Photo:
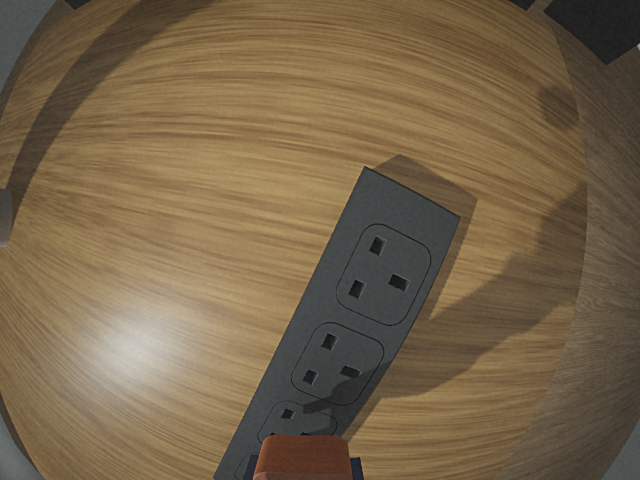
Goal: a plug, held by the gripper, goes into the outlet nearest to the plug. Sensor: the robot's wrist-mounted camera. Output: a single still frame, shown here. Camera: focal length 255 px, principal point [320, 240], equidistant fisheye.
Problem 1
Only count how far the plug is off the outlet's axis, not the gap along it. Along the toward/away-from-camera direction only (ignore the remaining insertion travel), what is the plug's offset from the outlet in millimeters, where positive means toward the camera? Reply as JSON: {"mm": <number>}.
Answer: {"mm": 4.2}
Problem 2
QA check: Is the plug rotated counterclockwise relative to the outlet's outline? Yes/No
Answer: Yes
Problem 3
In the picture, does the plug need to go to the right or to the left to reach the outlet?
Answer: It needs to go to the left.
